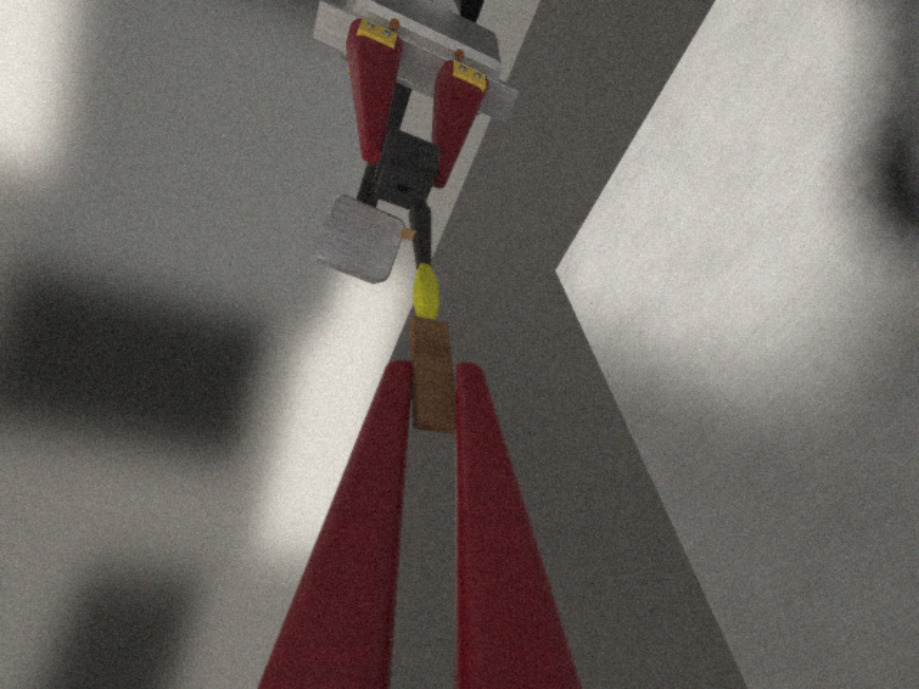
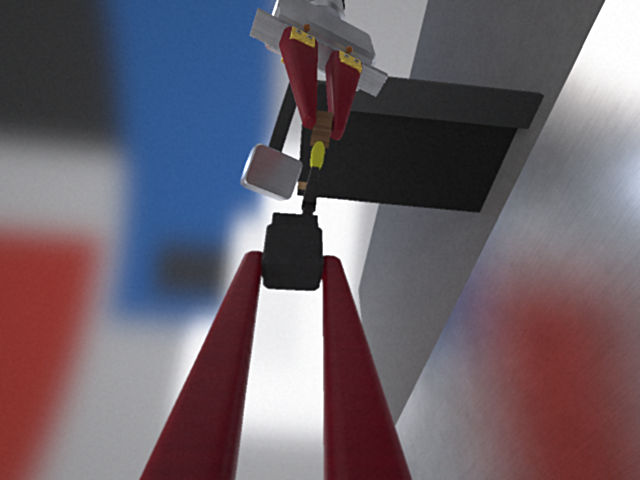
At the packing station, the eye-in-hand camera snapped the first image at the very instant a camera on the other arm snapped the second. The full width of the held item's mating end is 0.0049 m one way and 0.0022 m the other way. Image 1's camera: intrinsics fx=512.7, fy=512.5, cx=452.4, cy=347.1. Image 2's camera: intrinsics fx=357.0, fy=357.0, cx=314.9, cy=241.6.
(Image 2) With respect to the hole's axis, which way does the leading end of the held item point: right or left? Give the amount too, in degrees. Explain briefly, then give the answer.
Leading end at (307, 215)
50 mm back along its center line: (318, 148)
If it were straight, that would be at (309, 147)
The difference has a component of 9.9 px right
At about 2.0 px/mm, that's 9.9 / 2.0 = 5.0 mm
Its tail end leans asin(5.0 / 50) = 6° that way, so its leading end points left
So: left, 6°
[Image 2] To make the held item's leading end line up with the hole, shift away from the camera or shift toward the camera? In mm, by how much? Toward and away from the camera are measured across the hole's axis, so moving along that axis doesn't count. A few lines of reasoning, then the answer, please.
Leading end at (307, 215), hole at (294, 226)
Gap along the axis ≈ 10.7 mm
Pushed straight in, it lands at (306, 234)
Its miss has a component of 6.9 px away from the camera
Scale that way ≈ 1.85 px/mm
Offset = 6.9 / 1.85 = 3.7 mm
So: toward, 3.7 mm
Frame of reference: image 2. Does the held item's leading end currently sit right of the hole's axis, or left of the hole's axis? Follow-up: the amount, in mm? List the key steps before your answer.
Leading end at (307, 215), hole at (294, 226)
Gap along the axis ≈ 10.7 mm
Pushed straight in, it lands at (306, 234)
Its miss has a component of 12.1 px right
Scale that way ≈ 2.63 px/mm
Offset = 12.1 / 2.63 = 4.6 mm
So: right, 4.6 mm
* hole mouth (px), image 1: (403, 189)
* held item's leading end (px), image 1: (418, 202)
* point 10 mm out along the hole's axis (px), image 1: (401, 205)
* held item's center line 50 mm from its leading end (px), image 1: (427, 312)
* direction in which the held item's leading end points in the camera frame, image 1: [-0.09, -0.76, 0.65]
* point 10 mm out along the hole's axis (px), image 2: (295, 209)
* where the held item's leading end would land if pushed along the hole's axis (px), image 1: (420, 185)
